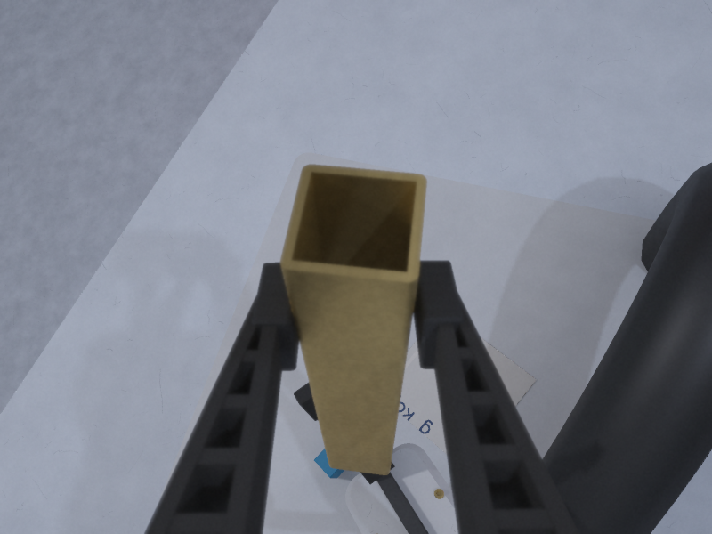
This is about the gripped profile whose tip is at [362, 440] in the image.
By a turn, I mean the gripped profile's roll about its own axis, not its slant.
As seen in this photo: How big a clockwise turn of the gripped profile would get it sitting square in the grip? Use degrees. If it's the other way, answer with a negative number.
-8

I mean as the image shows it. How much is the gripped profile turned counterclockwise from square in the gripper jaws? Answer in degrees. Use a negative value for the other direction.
-8

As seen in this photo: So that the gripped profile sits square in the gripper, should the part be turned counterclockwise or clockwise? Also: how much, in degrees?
8° counterclockwise

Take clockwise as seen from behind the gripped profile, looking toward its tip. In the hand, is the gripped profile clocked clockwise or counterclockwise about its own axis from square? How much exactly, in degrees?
8° clockwise
